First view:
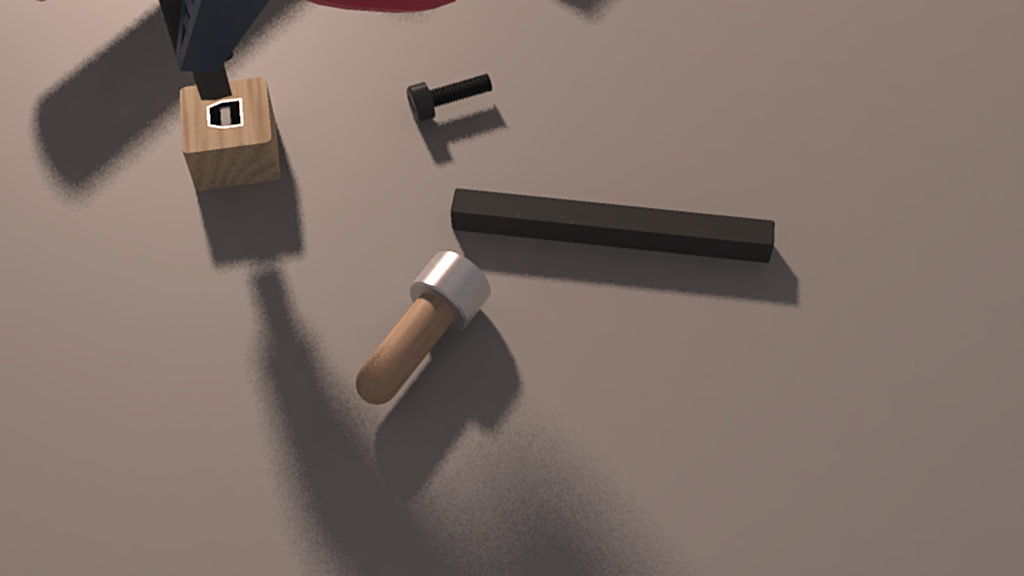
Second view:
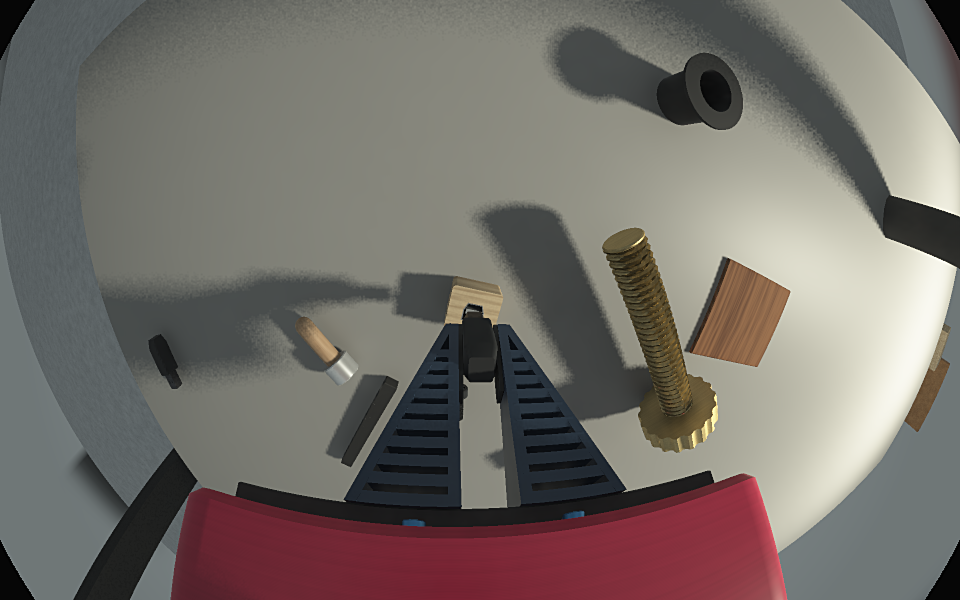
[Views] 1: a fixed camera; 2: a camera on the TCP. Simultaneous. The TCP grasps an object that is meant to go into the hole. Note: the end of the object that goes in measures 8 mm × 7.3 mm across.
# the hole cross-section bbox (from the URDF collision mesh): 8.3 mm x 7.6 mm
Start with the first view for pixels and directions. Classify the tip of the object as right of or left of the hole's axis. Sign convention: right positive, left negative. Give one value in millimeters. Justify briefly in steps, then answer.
Tip at (213, 89), hole at (224, 114)
Gap along the axis ≈ 9.0 mm
Pushed straight in, it lands at (221, 115)
Its miss has a component of 3.9 px left
Scale that way ≈ 4.16 px/mm
Offset = 3.9 / 4.16 = 0.9 mm
Answer: -0.9

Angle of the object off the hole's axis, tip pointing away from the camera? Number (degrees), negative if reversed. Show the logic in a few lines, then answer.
Tip at (213, 89)
10 mm back along its center line: (205, 58)
If it were straight, that would be at (205, 59)
The difference has a component of 0.5 px away from the camera
At about 3.02 px/mm, that's 0.5 / 3.02 = 0.2 mm
Its rear end leans asin(0.2 / 10) = 1° that way, so its tip points toward the camera
Answer: -1

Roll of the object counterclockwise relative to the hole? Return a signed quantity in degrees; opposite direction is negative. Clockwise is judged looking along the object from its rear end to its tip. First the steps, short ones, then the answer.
Across its tip, its midline runs from (198, 93) to (228, 85)
Matched to the hole, that would run from (198, 91) to (229, 87)
So it's rolled about 11° counterclockwise
Answer: 11
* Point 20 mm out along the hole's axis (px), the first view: (208, 55)
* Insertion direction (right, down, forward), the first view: [0.01, 0.58, 0.82]
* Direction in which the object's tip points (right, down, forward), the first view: [0.01, 0.59, 0.81]
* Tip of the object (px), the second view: (474, 319)
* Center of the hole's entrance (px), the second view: (473, 313)
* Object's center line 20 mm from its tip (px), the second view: (477, 342)
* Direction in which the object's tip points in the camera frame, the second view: [-0.07, -0.35, 0.93]
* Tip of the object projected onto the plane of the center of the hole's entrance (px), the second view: (473, 311)

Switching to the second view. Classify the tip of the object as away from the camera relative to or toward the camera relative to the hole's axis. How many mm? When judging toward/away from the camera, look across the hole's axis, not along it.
Toward, 0.9 mm

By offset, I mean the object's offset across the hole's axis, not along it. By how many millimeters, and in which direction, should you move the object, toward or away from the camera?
0.9 mm away from the camera
